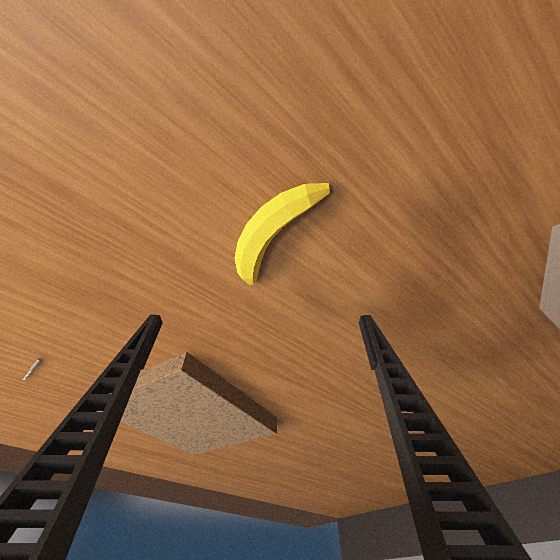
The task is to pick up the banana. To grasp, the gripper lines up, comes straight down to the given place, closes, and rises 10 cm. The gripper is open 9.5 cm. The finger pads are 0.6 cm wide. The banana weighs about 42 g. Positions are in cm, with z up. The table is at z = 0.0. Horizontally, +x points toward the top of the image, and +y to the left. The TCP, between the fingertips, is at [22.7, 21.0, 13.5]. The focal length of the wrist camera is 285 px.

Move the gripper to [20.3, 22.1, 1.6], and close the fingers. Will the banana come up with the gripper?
No.

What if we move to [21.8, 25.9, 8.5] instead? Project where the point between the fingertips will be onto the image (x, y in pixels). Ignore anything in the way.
[189, 268]

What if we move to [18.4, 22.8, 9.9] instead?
[239, 320]

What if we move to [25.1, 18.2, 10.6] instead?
[316, 242]

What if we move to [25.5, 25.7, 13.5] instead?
[145, 272]
